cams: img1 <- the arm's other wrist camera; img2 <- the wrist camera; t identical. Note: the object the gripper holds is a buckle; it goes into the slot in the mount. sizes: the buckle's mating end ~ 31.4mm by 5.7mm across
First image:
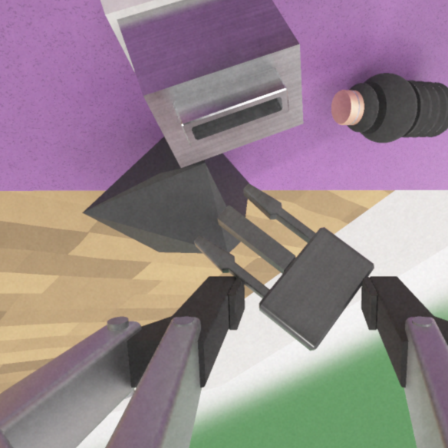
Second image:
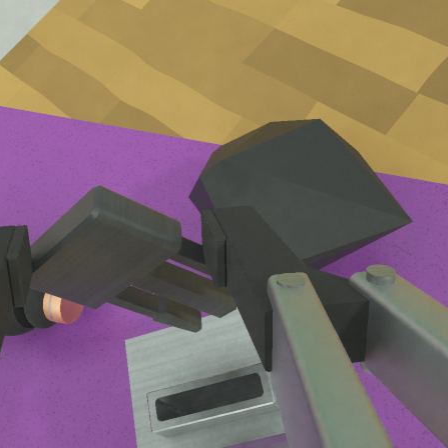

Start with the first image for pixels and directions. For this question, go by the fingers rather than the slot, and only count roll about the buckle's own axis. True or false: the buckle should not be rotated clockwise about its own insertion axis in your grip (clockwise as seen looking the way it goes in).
True

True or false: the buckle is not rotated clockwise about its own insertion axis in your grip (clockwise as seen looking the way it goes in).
False

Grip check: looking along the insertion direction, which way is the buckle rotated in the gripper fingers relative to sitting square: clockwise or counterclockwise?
Clockwise

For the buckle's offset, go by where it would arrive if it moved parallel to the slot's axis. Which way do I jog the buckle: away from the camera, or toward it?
toward

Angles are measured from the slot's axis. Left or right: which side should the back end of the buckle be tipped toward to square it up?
Left

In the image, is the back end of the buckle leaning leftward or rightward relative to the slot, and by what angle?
Rightward, 28.5°

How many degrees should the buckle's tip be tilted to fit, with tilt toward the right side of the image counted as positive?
28.5°

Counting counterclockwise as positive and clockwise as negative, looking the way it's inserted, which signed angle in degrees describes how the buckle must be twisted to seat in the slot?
3.2°

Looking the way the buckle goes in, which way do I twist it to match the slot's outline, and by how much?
Counterclockwise, 3.2°

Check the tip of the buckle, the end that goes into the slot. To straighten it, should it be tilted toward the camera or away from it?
Away from it

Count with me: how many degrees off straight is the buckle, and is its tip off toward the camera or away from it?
11.8 degrees, toward the camera.

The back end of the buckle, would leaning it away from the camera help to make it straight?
No

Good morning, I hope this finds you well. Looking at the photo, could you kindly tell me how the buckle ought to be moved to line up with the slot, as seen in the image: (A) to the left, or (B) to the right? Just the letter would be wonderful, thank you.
B
